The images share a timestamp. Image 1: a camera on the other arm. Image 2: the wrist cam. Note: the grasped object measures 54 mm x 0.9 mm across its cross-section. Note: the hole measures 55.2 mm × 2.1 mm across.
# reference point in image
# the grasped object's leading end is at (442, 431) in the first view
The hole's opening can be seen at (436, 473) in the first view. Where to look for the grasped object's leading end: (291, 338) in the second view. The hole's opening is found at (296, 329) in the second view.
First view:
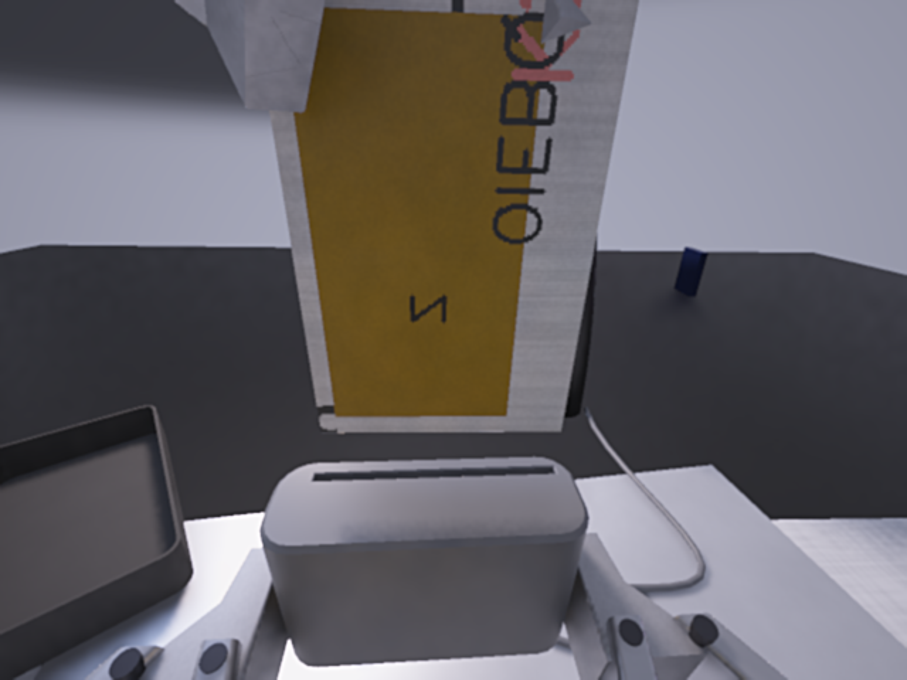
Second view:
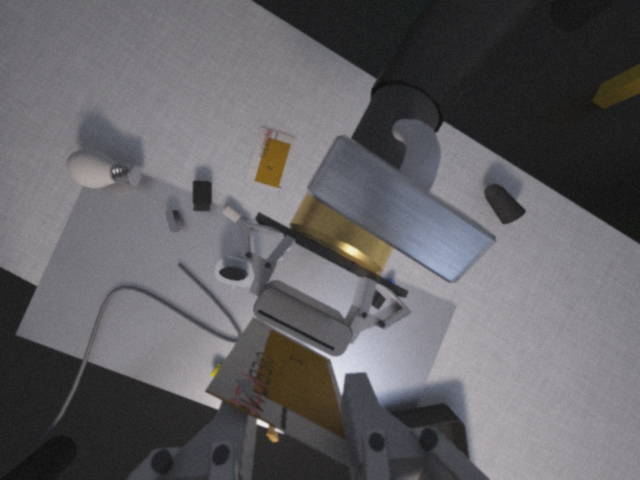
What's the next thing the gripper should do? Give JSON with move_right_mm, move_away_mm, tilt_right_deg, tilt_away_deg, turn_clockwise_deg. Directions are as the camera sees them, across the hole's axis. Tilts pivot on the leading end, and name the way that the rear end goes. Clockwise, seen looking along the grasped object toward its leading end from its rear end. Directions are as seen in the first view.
{"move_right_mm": -1.2, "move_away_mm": -3.4, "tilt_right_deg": 0, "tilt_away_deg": 0, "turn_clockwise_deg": -2}

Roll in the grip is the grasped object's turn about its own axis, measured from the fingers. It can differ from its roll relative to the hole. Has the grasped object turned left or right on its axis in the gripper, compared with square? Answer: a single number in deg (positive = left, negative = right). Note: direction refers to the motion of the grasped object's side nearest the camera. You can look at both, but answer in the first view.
31
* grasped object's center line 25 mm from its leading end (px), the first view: (443, 331)
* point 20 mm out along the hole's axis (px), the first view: (437, 401)
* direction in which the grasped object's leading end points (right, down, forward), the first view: [-0.02, 0.90, 0.44]
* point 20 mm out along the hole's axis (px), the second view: (296, 340)
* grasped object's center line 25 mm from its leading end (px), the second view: (290, 354)
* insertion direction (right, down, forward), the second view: [-0.08, 0.03, 1.00]
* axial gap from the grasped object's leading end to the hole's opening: 9.4 mm
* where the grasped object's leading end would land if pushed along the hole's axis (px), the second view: (292, 333)
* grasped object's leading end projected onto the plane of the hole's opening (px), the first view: (442, 462)

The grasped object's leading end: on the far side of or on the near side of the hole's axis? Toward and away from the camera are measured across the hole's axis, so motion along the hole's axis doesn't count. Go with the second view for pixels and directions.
far side
